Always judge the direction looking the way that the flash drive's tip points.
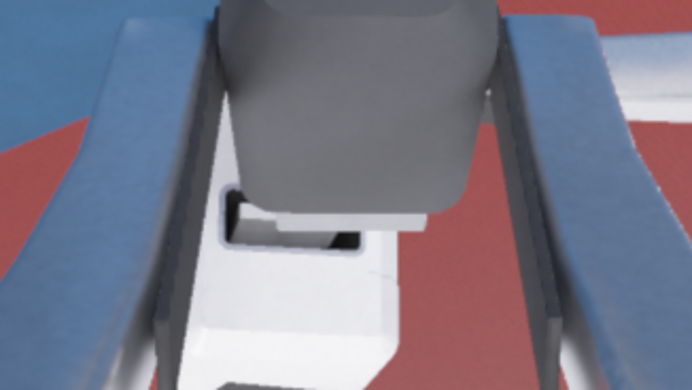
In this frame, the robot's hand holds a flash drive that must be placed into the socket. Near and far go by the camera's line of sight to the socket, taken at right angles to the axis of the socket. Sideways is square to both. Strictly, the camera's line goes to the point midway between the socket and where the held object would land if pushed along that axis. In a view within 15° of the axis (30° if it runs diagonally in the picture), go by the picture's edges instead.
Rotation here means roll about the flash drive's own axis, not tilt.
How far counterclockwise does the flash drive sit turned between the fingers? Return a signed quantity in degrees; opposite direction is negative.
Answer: -0.3

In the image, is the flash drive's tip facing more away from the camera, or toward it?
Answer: Away

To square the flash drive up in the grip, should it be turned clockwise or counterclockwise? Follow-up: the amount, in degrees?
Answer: Counterclockwise, 0.3°
